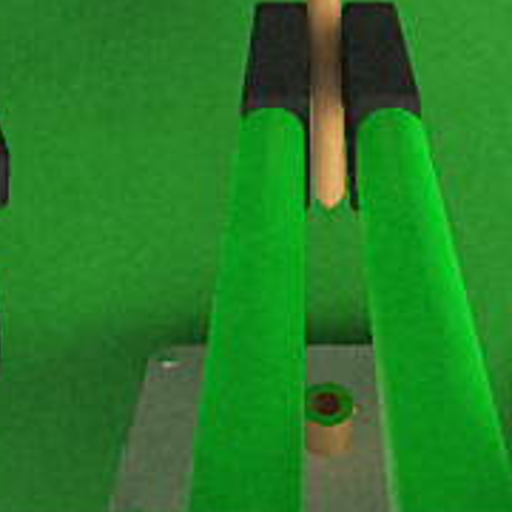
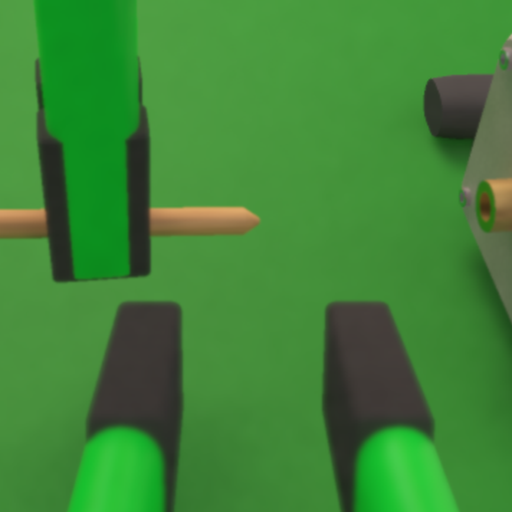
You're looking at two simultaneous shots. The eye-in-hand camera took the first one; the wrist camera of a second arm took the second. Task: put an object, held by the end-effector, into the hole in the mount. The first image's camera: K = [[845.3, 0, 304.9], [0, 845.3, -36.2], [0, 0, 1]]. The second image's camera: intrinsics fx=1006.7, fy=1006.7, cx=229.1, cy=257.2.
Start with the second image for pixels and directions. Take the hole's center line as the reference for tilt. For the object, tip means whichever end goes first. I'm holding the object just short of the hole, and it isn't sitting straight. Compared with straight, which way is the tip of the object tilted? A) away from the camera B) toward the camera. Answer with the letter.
A
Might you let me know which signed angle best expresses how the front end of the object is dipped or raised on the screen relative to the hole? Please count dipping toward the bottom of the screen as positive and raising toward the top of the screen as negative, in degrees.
+3°
